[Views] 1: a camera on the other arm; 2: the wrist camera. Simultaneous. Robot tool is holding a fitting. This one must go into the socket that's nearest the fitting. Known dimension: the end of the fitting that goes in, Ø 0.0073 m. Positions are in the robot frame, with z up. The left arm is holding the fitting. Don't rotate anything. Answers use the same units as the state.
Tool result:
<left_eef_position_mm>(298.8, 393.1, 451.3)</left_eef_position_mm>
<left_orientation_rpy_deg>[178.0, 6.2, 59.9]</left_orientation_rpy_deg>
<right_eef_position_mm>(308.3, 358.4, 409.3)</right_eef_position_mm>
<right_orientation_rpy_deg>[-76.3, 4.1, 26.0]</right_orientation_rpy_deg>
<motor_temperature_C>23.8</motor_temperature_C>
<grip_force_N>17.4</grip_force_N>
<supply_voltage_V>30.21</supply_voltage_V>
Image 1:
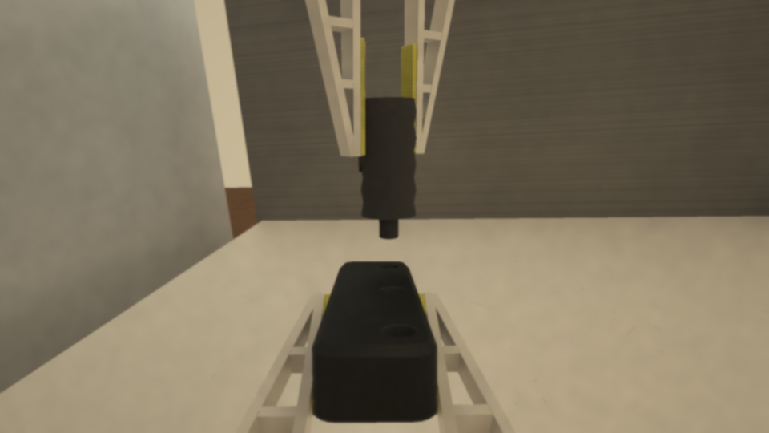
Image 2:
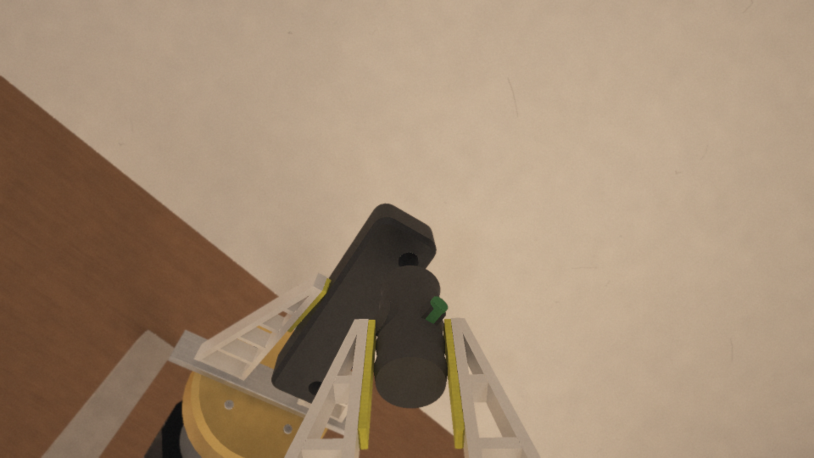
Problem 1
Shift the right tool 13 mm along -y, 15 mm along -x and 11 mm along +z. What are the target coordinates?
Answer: (293.3, 345.4, 420.3)
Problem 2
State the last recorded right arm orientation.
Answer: [-76.3, 4.1, 26.0]
